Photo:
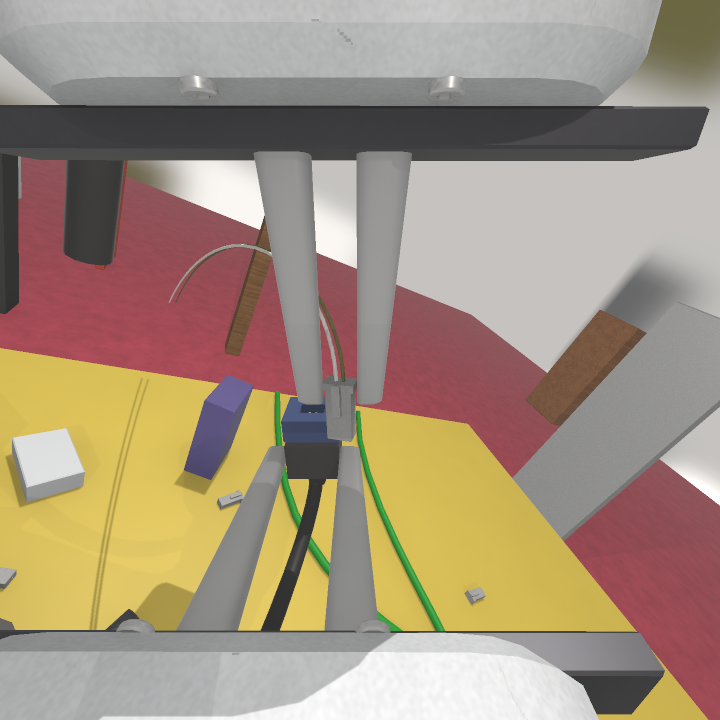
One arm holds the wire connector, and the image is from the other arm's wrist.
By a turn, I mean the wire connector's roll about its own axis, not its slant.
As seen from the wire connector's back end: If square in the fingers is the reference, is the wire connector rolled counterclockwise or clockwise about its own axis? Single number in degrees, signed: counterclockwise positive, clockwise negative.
-16
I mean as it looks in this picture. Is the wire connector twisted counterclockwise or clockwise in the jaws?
Clockwise
